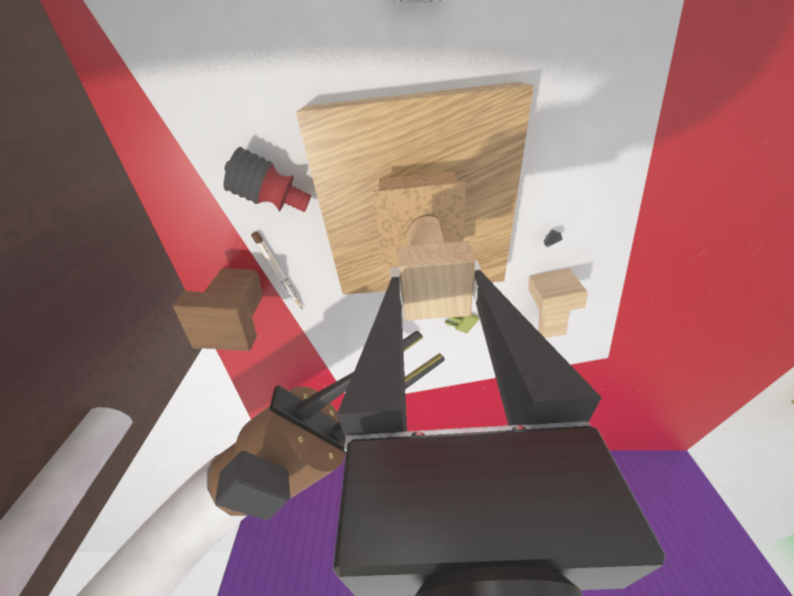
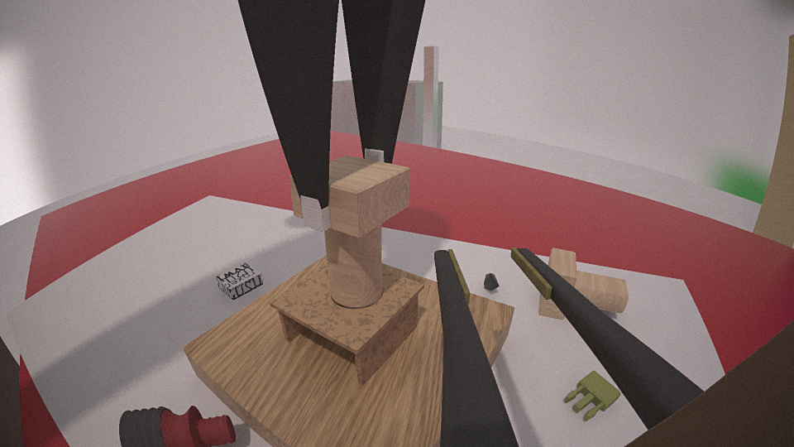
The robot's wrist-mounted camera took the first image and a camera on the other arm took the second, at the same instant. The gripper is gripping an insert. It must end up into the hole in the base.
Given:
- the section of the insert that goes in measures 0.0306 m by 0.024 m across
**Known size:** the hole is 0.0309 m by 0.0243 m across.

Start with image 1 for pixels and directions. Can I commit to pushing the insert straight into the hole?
Yes. It's lined up and straight, so guide it straight in.
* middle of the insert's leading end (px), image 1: (426, 234)
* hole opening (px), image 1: (426, 233)
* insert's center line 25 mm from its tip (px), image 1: (429, 251)
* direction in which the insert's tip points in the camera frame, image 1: [-0.02, -0.64, 0.77]
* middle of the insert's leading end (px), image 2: (356, 290)
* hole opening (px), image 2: (356, 292)
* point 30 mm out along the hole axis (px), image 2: (353, 248)
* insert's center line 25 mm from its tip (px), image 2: (354, 254)
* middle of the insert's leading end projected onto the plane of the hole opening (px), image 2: (356, 292)
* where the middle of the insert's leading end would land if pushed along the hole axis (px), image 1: (426, 233)

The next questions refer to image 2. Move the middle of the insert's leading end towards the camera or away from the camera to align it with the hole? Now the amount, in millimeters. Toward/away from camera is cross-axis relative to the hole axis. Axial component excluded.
0 mm
